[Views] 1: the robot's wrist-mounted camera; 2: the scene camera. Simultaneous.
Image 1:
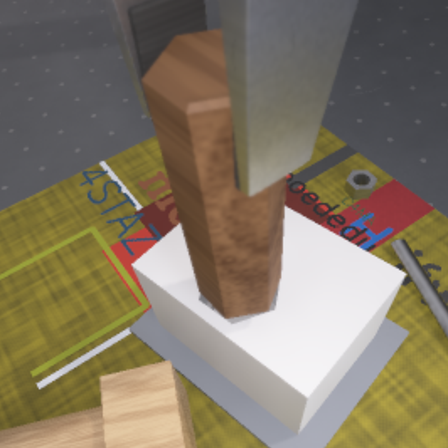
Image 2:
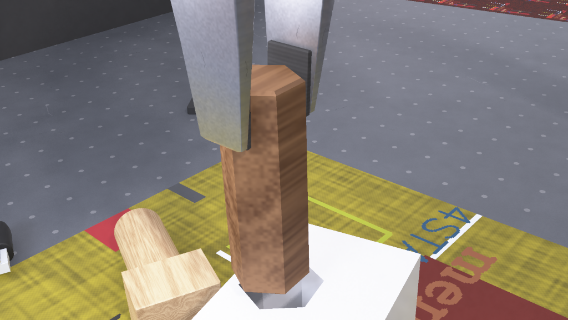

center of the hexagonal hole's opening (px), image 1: (240,286)
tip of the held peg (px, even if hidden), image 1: (240,286)
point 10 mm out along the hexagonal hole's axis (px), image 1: (238,270)
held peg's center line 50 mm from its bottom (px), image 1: (229,179)
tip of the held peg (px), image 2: (270,272)
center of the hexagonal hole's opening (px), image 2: (281,282)
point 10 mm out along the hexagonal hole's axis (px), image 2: (280,262)
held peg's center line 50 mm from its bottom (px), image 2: (263,158)
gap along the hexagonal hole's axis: 6.2 mm
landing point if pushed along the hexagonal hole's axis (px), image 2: (271,285)
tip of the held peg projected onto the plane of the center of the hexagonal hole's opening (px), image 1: (241,295)

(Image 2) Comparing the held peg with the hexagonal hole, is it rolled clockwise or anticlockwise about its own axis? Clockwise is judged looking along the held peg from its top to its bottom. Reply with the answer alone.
clockwise

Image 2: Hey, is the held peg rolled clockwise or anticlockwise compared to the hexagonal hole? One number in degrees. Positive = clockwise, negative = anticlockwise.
9.1

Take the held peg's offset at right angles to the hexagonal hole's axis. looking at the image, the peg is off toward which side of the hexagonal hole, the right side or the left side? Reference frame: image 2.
the left side

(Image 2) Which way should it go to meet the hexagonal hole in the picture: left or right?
Right

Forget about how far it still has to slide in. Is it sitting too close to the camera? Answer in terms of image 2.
Yes
